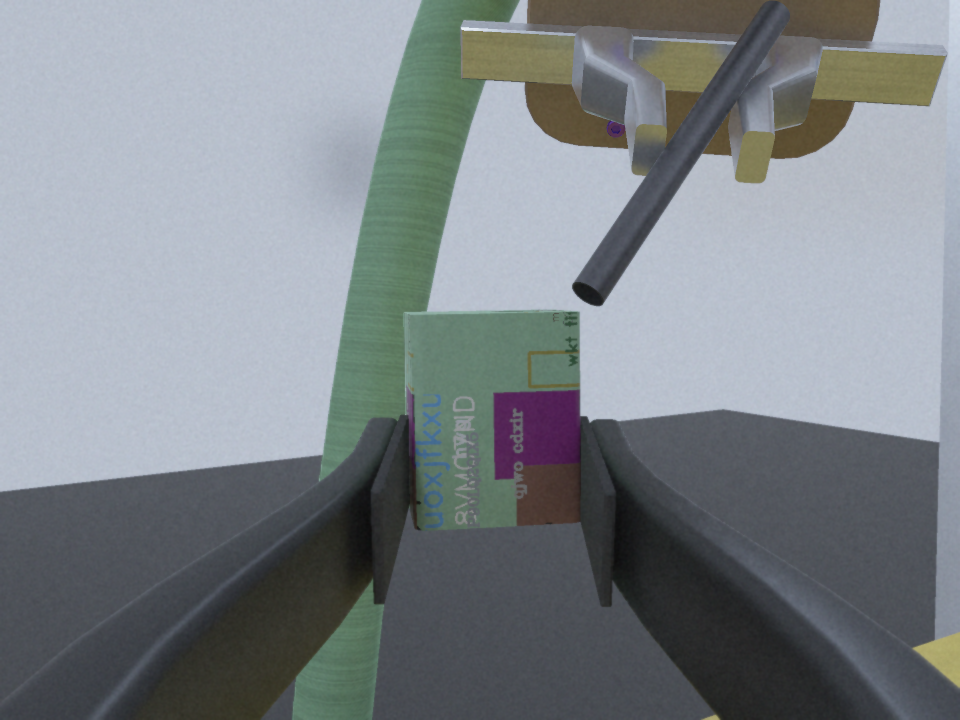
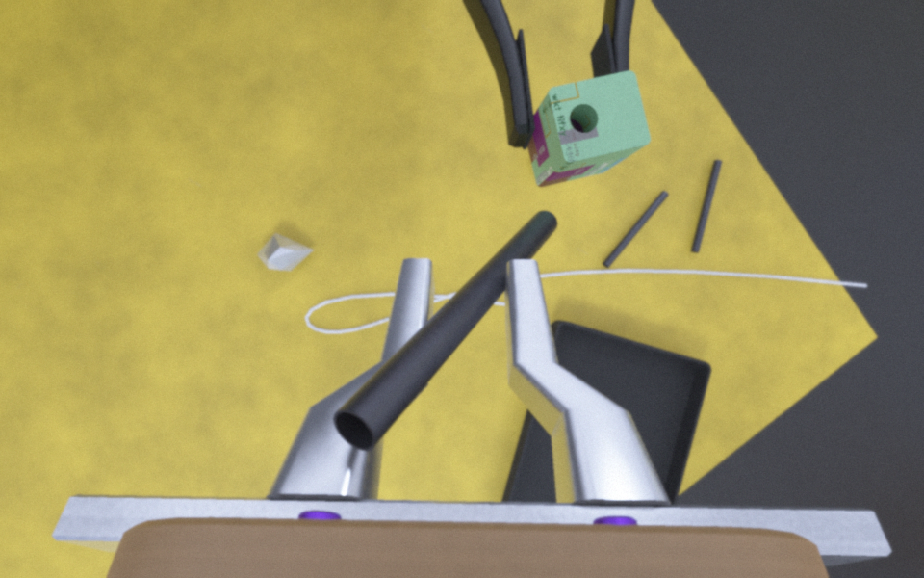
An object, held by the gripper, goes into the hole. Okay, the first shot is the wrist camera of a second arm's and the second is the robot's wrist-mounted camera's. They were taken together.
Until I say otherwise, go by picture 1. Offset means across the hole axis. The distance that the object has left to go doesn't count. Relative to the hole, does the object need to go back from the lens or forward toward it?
Forward toward the lens, 29.7 mm.
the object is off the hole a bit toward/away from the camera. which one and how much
away, 29.7 mm
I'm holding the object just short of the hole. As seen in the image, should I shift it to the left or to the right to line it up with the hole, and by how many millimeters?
To the left, 12.6 mm
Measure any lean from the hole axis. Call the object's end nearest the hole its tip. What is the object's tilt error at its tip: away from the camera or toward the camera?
The tip is off by 30.5° toward the camera.
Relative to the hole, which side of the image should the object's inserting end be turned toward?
Right
